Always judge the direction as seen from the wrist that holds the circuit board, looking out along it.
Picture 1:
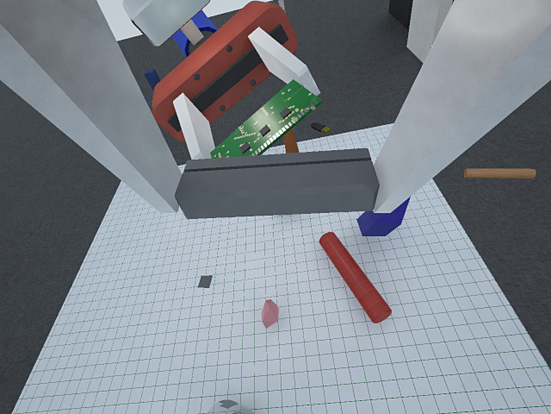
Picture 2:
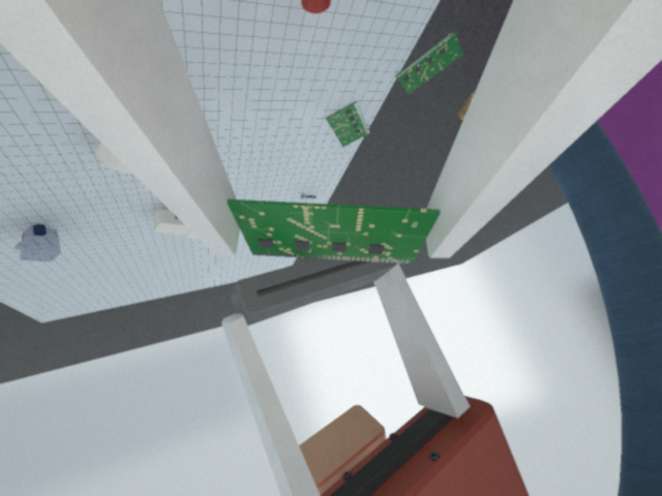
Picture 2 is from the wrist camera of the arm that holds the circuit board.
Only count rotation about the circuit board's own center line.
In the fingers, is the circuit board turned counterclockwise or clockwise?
Clockwise
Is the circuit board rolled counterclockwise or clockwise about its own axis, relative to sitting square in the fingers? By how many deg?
Clockwise, 2.6 deg
